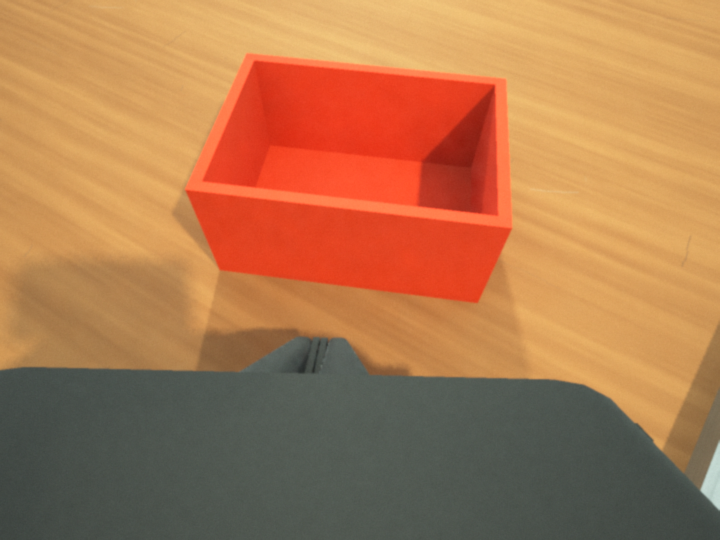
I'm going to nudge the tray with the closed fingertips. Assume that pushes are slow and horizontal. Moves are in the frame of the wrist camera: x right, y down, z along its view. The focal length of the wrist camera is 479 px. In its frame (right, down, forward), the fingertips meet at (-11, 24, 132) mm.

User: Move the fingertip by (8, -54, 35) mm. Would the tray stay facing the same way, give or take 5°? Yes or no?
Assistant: Yes
